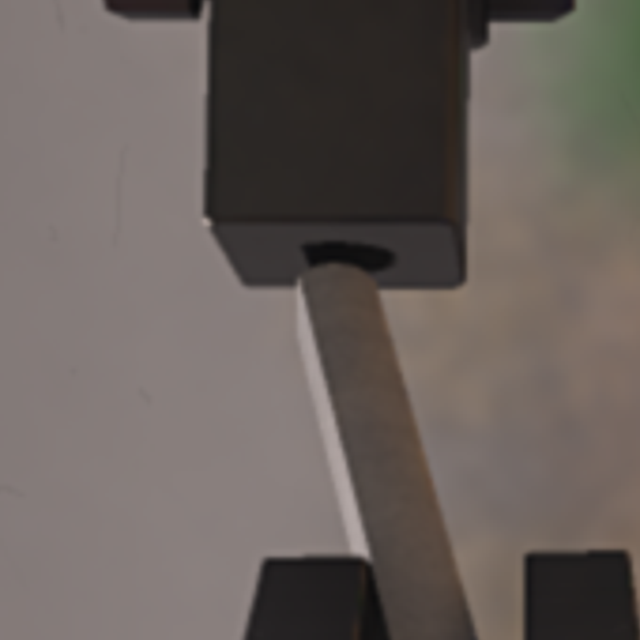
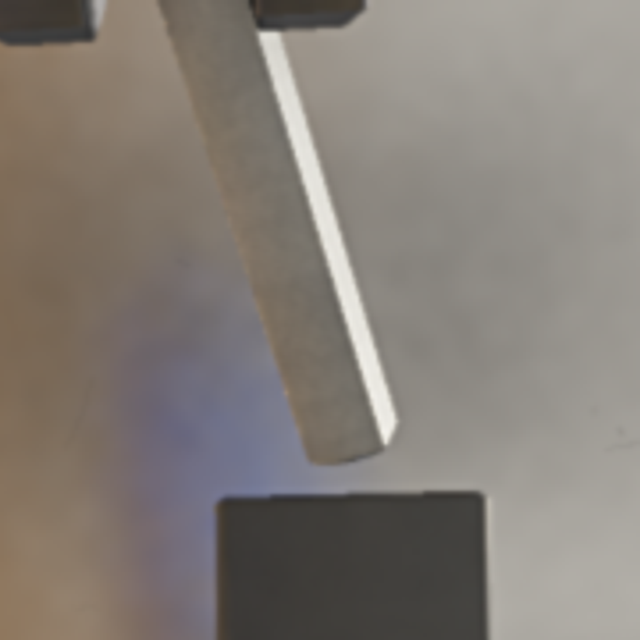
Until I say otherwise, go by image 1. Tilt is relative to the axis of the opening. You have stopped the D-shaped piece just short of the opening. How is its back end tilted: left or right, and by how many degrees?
Right, 12°
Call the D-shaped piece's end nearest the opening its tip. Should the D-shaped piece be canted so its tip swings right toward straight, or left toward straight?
Right
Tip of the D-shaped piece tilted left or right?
Left
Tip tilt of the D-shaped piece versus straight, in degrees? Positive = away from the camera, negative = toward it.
+31°
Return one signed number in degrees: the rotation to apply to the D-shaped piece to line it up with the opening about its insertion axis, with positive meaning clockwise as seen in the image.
-10
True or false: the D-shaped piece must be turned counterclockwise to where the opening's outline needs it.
True
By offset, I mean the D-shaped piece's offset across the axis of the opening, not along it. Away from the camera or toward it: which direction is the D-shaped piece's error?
Toward the camera.
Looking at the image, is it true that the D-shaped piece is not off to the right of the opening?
Yes
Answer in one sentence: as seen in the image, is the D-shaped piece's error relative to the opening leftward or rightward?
Its error is leftward.
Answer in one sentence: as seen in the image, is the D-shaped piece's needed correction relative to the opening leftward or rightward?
Its needed correction is rightward.
